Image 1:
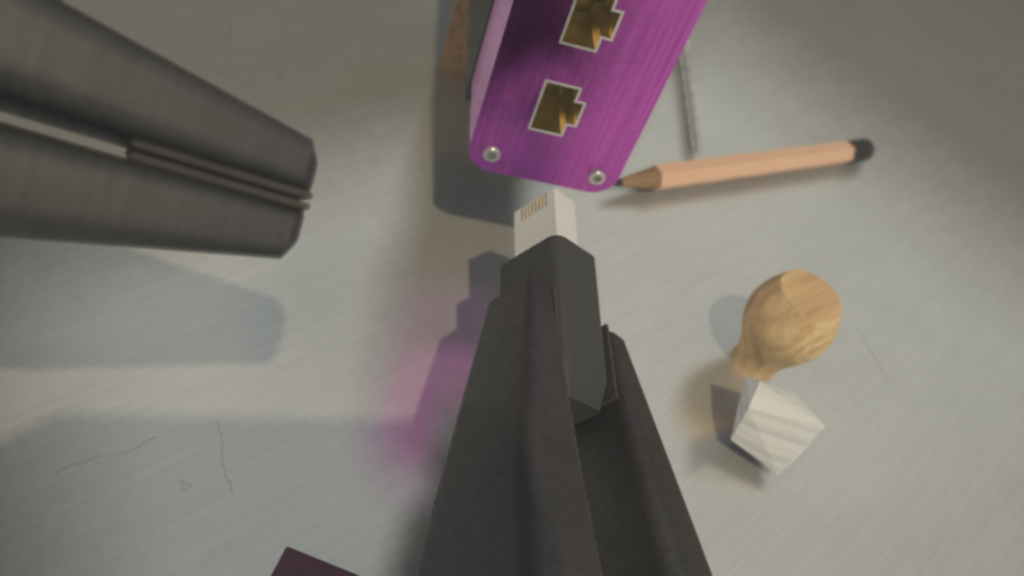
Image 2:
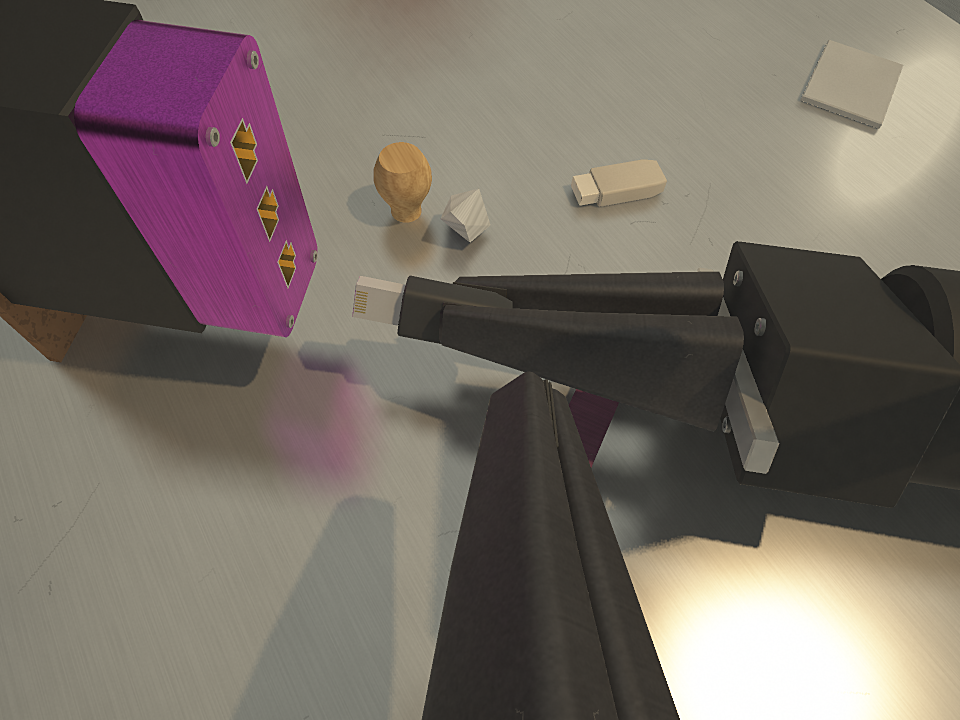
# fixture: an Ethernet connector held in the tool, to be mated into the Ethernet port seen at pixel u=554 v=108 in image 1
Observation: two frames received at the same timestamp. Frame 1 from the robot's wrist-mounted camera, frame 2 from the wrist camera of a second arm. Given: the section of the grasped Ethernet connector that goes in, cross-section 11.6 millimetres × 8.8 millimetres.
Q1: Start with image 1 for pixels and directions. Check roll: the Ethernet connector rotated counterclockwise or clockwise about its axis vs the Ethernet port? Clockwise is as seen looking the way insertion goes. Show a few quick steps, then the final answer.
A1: Across its tip, its midline runs from (524, 218) to (564, 194)
Matched to the Ethernet port, that would run from (535, 222) to (552, 189)
So it's rolled about 30° clockwise
Answer: clockwise
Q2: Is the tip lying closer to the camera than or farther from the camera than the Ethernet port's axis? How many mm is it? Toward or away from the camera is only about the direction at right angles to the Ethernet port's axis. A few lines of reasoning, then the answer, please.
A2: Image 1: tip at (543, 206), Ethernet port at (554, 108)
Image 2: tip at (355, 296), Ethernet port at (287, 265)
Let g be the gap along the axis, d the offset away from image 1's camera, and s the offset to the right in image 1
s ≈ -3.9 mm
In image 1 it looks 20.4 mm out along the axis: 0.57 g + 0.82 d + 0.02 s = 20.4
In image 2 it looks 21.8 mm out along the axis: 0.94 g + 0.34 d + 0.08 s = 21.8
Solving: g = 19.4 mm, d = 11.5 mm
Answer: farther, 11.5 mm
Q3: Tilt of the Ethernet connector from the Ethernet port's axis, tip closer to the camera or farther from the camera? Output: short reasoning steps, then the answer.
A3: If it were straight, the Ethernet connector would be seen about 42° from end-on
It's seen about 50° from end-on
Its rear end leans 50 - 42 = 8° farther from the camera, so its tip points closer to the camera
Answer: closer
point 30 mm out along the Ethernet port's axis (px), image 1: (562, 197)
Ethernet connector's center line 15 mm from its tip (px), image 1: (546, 262)
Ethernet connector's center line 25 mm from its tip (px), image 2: (433, 311)
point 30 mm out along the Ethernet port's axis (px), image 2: (384, 279)
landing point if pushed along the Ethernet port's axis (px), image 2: (296, 287)
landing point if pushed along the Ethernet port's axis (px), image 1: (540, 151)
